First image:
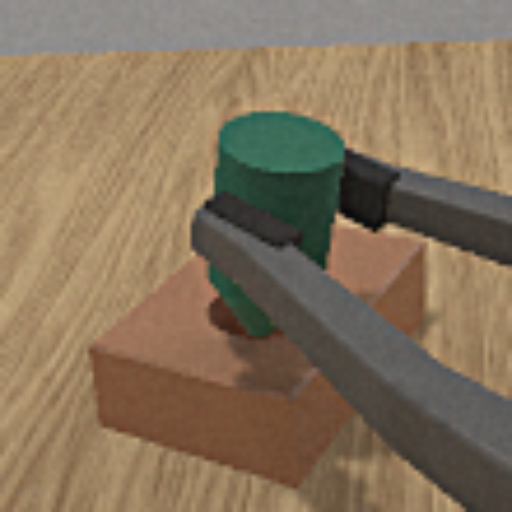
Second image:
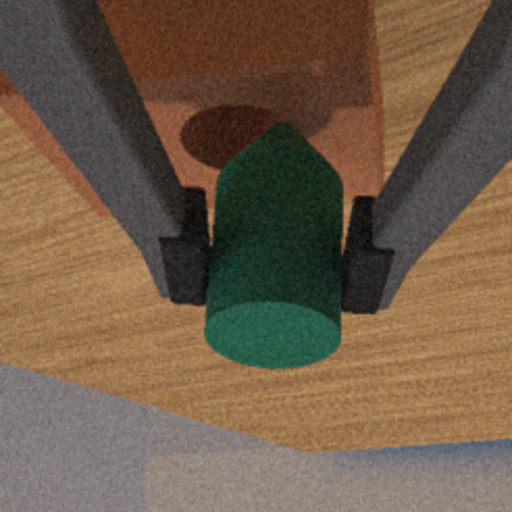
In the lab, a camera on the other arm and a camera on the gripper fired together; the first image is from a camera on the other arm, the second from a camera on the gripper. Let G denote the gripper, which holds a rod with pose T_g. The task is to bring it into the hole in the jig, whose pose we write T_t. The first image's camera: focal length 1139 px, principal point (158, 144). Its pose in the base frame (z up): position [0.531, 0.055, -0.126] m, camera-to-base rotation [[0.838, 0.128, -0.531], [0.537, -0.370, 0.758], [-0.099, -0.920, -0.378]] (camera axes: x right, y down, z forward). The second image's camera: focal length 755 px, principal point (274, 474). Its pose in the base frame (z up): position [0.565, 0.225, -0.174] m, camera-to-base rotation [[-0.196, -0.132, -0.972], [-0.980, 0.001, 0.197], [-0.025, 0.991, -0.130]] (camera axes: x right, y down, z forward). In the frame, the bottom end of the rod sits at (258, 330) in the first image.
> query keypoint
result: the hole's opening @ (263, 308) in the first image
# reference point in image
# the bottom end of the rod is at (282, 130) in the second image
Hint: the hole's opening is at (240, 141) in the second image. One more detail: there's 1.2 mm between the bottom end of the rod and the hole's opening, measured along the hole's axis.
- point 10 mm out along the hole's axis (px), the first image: (260, 273)
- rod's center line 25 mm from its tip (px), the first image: (269, 242)
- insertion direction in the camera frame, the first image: [0.10, 0.92, 0.38]
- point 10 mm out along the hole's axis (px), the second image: (239, 182)
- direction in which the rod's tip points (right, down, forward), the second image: [0.04, -0.95, 0.32]
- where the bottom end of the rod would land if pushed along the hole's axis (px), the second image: (282, 125)
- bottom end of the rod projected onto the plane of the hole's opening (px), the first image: (259, 334)

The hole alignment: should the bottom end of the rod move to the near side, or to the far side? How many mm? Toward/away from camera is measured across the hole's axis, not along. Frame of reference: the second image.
7 mm to the far side

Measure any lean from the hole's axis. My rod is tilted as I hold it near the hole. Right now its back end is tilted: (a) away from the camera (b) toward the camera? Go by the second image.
b

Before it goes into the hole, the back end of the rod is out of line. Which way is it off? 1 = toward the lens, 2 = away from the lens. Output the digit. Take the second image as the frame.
1

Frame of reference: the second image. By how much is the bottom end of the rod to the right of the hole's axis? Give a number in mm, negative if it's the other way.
9

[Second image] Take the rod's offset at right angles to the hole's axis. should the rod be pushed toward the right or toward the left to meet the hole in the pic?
toward the left

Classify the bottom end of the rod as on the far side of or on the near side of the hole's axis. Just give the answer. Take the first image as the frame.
near side

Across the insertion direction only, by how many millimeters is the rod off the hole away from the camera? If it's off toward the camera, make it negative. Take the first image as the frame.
-12 mm
